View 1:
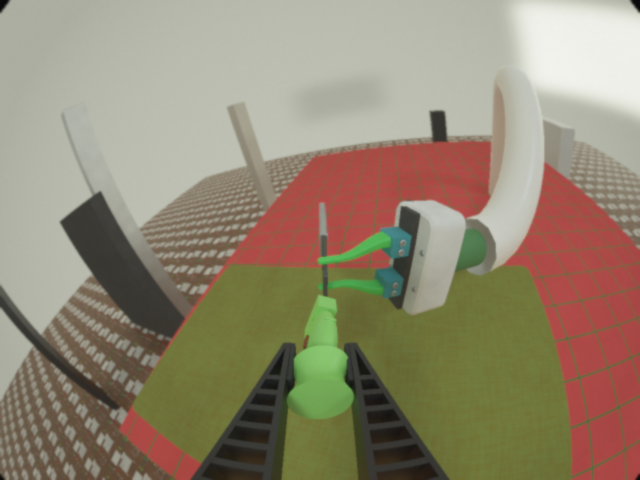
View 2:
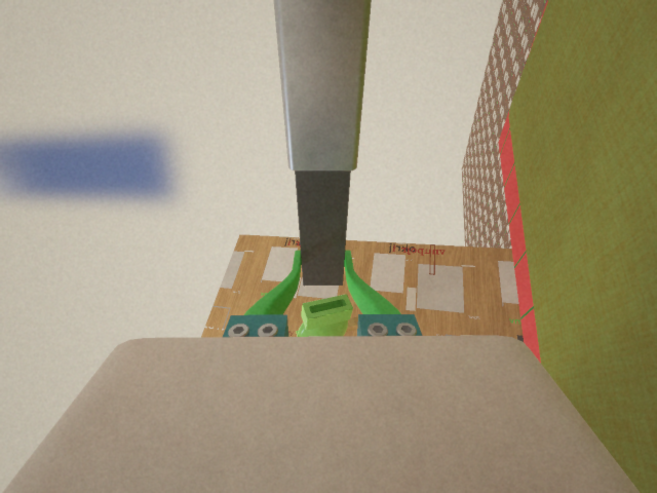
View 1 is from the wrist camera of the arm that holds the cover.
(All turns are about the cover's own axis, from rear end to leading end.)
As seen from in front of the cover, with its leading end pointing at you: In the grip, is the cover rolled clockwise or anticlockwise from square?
Anticlockwise
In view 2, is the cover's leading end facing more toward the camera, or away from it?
Toward
